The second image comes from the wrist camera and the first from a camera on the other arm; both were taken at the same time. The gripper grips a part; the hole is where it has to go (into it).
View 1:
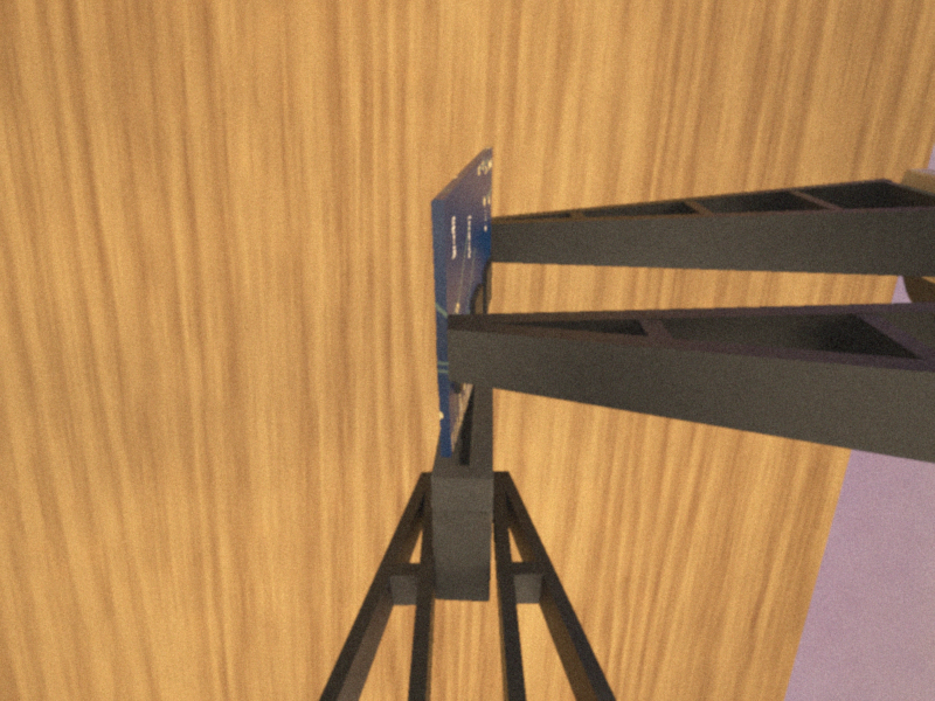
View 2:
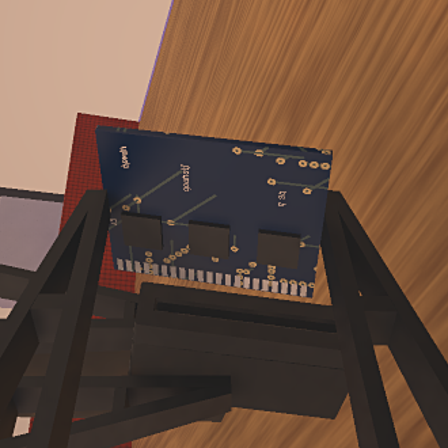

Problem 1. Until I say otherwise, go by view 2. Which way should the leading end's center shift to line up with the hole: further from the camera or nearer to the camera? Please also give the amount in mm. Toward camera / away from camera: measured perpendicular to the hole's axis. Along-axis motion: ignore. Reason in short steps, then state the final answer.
View 2: leading end at (211, 280), hole at (252, 316)
View 1: leading end at (469, 381), hole at (468, 406)
Let g be the gap along the axis, d the offset away from view 2's camera, and s the offset to the right in view 2
s ≈ -10.8 mm
In view 2 it looks 3.6 mm out along the axis: 0.58 g + 0.81 d + 0.05 s = 3.6
In view 1 it looks 4.7 mm out along the axis: 0.88 g + 0.12 d + 0.46 s = 4.7
Solving: g = 11.4 mm, d = -3.1 mm
Final answer: further, 3.1 mm
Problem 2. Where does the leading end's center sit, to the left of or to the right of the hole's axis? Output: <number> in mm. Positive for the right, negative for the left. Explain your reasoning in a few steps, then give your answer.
Leading end at (211, 280), hole at (252, 316)
Gap along the axis ≈ 11.4 mm
Pushed straight in, it lands at (203, 312)
Its miss has a component of 47.9 px to the left
Scale that way ≈ 4.42 px/mm
Offset = 47.9 / 4.42 = 10.8 mm
Final answer: -10.8
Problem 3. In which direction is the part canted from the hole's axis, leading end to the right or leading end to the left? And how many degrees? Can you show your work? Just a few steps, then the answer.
Leading end at (211, 280)
30 mm back along its center line: (210, 179)
If it were straight, that would be at (233, 181)
The difference has a component of 22.5 px to the left
At about 5.24 px/mm, that's 22.5 / 5.24 = 4.3 mm
Its tail end leans asin(4.3 / 30) = 8° that way, so its leading end points to the right
Final answer: right, 8°
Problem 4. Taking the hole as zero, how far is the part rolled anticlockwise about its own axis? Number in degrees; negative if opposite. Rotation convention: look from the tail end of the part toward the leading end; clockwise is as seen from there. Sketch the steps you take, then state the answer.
Across its leading end, its midline runs from (116, 267) to (311, 295)
Matched to the hole, that would run from (113, 277) to (310, 284)
So it's rolled about 7° clockwise
Final answer: -7
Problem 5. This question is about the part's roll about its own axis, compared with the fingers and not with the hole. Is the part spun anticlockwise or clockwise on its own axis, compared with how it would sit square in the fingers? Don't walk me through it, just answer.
clockwise
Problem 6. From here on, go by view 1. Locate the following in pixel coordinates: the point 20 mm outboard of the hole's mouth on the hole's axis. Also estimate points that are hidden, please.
(469, 321)
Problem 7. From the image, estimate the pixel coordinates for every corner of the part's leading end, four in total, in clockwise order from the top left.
(481, 330), (488, 331), (451, 457), (441, 456)
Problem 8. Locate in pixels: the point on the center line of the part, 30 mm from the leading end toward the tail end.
(469, 230)
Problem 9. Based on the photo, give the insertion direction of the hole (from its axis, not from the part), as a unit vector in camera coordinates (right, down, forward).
[0.00, 0.93, 0.37]
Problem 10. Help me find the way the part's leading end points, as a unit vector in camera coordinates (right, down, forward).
[0.00, 0.86, 0.50]
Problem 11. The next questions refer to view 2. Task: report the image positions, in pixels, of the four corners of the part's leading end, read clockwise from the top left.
(117, 264), (311, 292), (310, 298), (115, 270)
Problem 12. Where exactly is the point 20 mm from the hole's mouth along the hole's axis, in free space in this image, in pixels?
(269, 259)
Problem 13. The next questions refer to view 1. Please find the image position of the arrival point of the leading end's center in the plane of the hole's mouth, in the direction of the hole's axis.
(469, 432)
